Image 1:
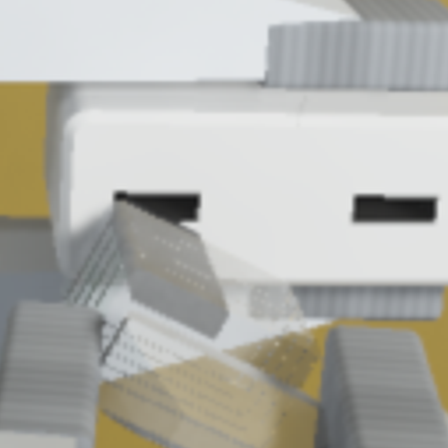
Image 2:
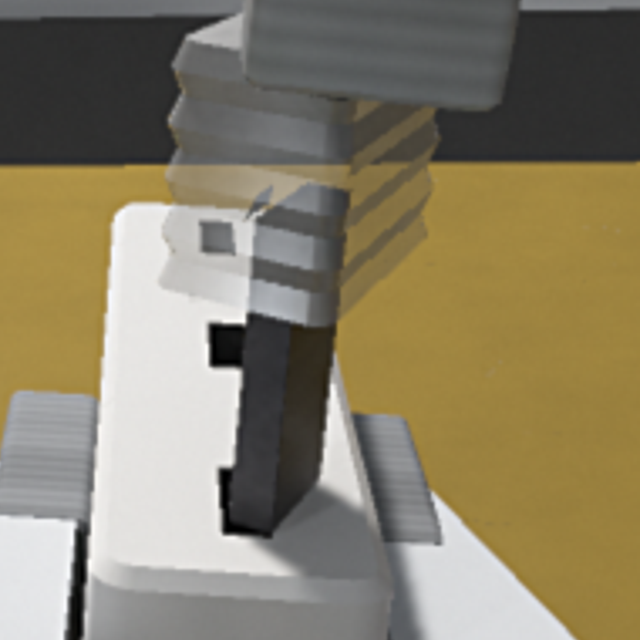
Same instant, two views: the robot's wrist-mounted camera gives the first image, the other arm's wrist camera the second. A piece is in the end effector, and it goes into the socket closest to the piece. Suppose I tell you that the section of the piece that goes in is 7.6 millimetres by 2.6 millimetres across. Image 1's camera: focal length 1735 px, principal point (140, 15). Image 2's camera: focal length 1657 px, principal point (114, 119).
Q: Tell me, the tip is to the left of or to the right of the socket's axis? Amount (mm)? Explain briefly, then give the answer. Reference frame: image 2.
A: Tip at (275, 500), socket at (243, 501)
Gap along the axis ≈ 0.1 mm
Pushed straight in, it lands at (275, 503)
Its miss has a component of 31.7 px right
Scale that way ≈ 17.87 px/mm
Offset = 31.7 / 17.87 = 1.8 mm
So: Right, 1.8 mm
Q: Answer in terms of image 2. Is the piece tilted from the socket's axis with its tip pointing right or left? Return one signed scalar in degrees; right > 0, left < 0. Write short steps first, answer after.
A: Tip at (275, 500)
20 mm back along its center line: (308, 162)
If it were straight, that would be at (308, 162)
The difference has a component of 0.0 px left
At about 19.03 px/mm, that's 0.0 / 19.03 = 0.0 mm
Its rear end leans asin(0.0 / 20) = 0° that way
So: 0
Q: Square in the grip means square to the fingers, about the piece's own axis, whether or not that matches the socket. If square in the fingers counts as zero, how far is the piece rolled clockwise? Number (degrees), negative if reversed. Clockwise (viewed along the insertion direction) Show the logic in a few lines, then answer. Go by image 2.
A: Across its tip, its midline runs from (254, 494) to (296, 507)
Square in the fingers, that would run from (252, 498) to (298, 502)
So it's rolled about 25° clockwise
So: +25
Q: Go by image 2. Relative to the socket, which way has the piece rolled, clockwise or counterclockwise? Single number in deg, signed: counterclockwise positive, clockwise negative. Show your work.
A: Across its tip, its midline runs from (254, 494) to (296, 507)
Matched to the socket, that would run from (252, 499) to (298, 502)
So it's rolled about 26° clockwise
So: -26
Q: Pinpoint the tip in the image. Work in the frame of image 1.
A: (155, 226)
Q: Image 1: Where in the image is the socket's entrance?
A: (156, 206)
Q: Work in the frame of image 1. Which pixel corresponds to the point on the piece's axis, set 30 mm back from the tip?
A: (203, 376)
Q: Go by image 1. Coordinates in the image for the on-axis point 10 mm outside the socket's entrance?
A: (170, 248)
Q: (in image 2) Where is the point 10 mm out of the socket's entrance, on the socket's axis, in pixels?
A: (258, 337)
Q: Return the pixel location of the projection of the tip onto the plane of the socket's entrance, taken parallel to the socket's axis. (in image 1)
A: (155, 225)
